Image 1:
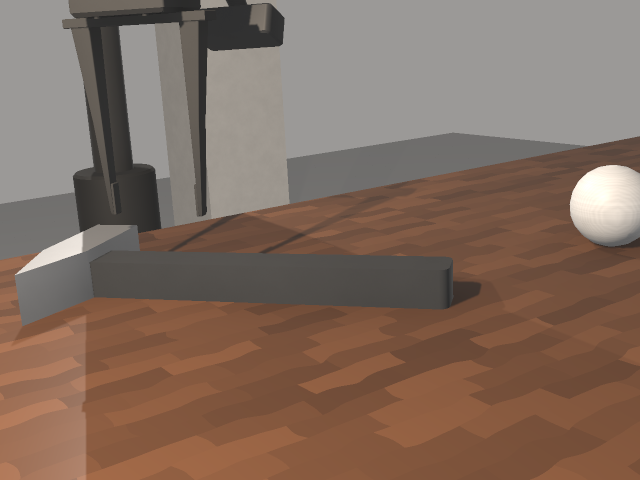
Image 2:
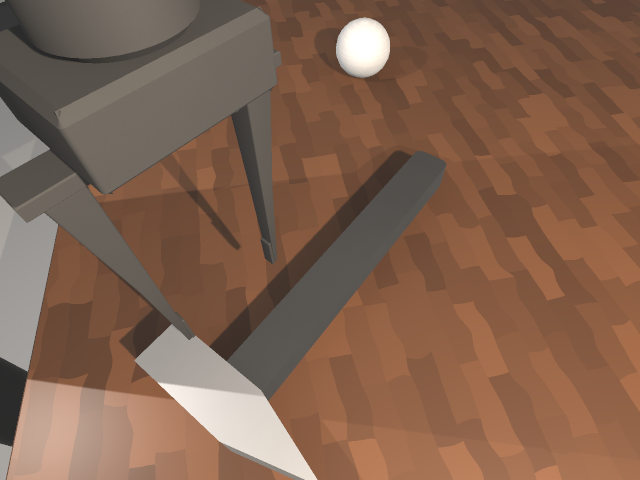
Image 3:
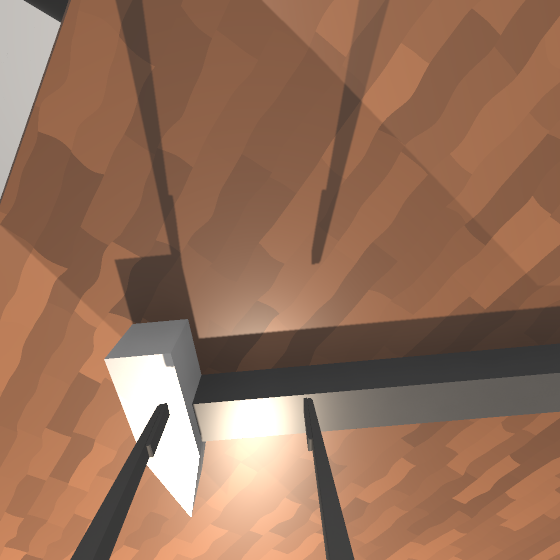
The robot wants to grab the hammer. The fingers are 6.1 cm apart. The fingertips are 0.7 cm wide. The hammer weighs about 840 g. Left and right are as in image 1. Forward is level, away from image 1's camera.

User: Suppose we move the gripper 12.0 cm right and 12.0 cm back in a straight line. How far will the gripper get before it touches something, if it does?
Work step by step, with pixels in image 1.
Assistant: Path of the gripper's tip: (158, 214) to (339, 251)
Height above the table: 4.5 cm to 4.5 cm
Nothing is in the way.
Answer: All the way
